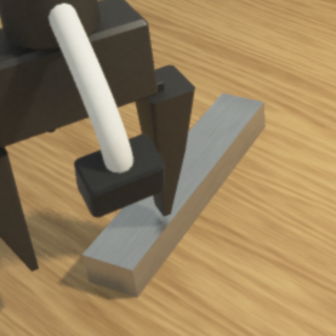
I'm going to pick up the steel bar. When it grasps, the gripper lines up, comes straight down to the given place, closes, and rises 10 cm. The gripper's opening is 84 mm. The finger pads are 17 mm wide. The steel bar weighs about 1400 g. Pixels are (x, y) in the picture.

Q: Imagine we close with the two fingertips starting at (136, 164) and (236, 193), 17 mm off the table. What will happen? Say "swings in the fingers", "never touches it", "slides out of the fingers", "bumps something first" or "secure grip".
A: secure grip
